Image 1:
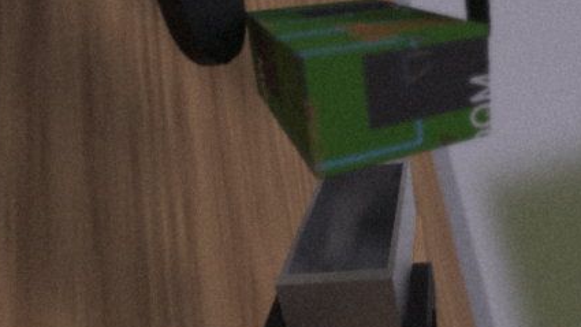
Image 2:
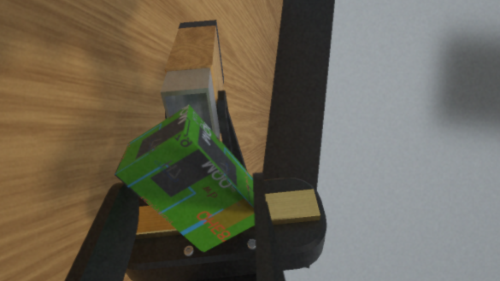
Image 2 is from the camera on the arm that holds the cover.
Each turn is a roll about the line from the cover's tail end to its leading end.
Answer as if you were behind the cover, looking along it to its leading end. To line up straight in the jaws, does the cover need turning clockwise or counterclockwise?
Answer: clockwise
